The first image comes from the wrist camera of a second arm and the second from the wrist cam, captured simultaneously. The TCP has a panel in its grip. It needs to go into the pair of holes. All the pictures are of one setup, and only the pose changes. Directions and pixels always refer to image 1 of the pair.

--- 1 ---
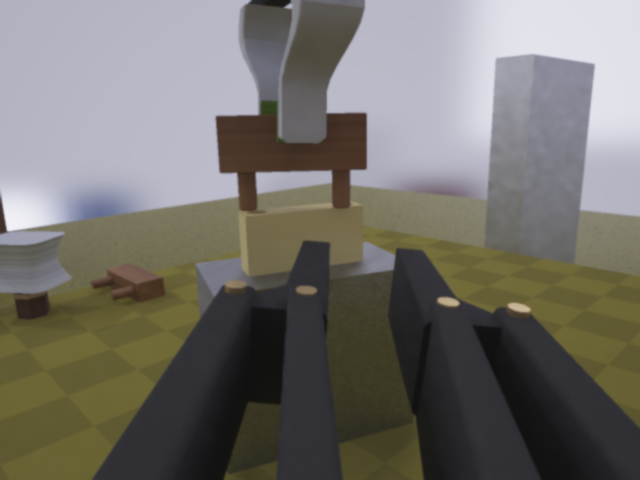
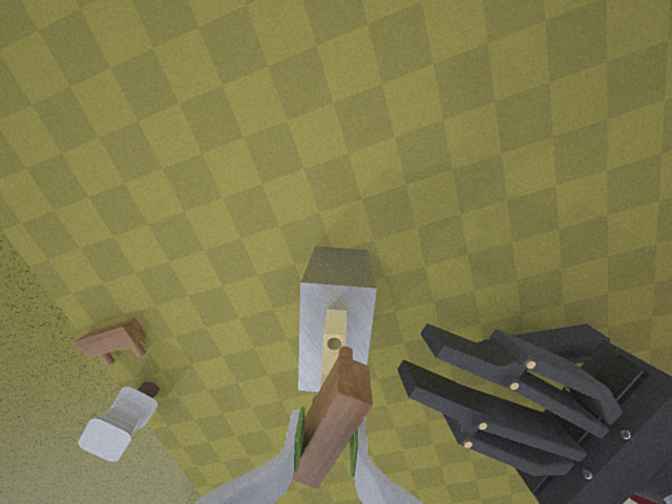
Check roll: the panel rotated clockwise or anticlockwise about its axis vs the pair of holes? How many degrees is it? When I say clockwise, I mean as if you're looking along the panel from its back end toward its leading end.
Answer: Clockwise, 20°

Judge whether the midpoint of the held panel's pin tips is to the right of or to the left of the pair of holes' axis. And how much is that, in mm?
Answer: Left, 2.6 mm

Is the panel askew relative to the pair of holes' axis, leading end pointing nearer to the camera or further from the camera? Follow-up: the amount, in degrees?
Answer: 0°

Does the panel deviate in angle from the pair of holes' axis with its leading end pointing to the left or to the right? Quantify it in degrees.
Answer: 0°

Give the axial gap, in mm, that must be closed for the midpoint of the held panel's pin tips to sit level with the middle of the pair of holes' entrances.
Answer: 0.2 mm

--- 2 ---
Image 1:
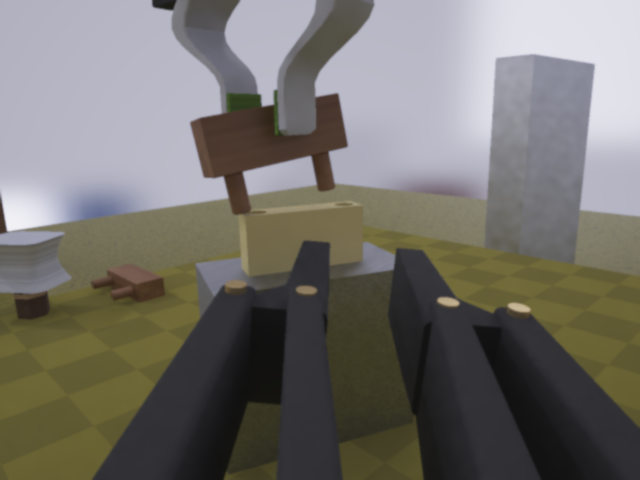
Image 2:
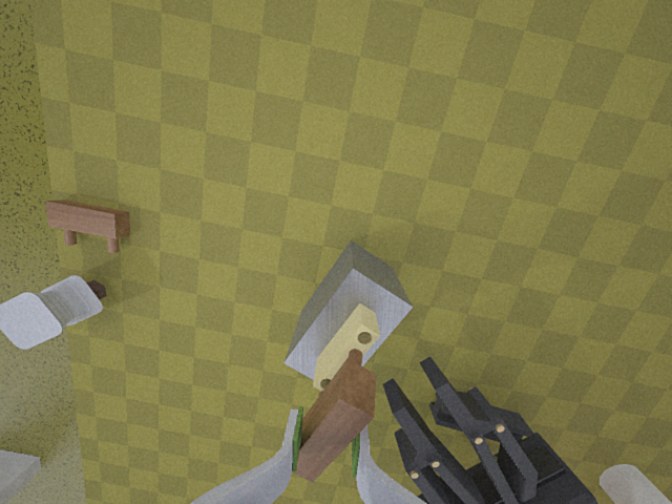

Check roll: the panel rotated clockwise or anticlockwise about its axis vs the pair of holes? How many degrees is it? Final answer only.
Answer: Anticlockwise, 6°

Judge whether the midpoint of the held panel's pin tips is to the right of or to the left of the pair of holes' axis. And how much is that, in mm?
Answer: Left, 5.9 mm

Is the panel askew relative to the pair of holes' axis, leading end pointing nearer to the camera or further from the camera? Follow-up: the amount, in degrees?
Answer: Nearer, 1°

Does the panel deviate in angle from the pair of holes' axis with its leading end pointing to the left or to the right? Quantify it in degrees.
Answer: Right, 10°

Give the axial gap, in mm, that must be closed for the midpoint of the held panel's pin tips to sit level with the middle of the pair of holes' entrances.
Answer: 3.5 mm
